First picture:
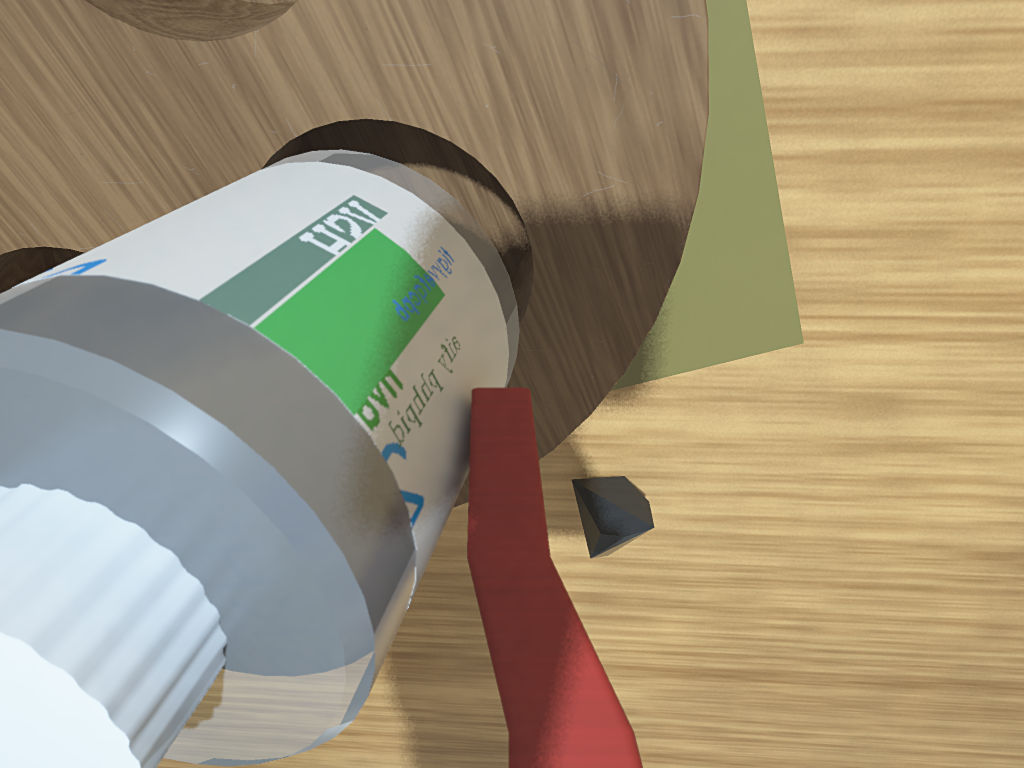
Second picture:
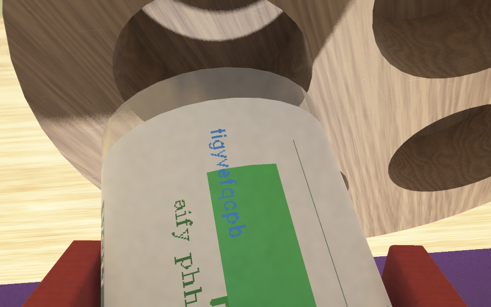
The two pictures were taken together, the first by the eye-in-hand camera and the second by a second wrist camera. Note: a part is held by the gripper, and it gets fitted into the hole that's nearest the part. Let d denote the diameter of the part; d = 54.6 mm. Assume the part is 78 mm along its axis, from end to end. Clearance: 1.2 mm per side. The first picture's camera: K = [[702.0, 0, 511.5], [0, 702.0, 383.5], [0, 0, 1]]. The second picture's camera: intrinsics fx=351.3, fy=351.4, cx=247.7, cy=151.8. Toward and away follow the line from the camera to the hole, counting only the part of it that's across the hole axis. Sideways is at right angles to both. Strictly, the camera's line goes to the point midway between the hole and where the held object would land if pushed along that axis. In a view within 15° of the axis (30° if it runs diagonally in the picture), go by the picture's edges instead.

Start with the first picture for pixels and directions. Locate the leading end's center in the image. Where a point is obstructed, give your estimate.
[366, 310]
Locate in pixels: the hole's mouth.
[388, 267]
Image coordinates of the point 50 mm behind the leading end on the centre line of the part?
[192, 494]
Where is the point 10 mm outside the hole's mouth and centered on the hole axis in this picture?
[376, 293]
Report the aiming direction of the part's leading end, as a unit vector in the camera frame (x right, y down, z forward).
[0.22, -0.50, 0.84]
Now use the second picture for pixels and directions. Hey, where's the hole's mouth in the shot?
[215, 82]
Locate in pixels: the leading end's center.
[213, 137]
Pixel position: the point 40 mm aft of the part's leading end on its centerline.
[243, 295]
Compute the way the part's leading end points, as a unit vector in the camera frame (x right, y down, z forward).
[-0.20, -0.84, 0.50]
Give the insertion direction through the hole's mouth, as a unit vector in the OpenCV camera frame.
[-0.06, -0.79, 0.61]
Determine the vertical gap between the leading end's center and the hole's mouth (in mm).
19 mm
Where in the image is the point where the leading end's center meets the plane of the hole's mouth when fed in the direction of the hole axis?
[213, 88]
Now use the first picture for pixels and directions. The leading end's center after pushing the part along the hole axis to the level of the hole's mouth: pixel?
[390, 257]
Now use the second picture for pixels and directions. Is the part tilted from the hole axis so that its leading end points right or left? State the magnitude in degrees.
left, 9°
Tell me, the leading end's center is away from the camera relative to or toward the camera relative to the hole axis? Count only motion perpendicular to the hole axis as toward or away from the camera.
away
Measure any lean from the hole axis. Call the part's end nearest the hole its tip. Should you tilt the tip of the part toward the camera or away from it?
away
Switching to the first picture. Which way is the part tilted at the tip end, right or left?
Right
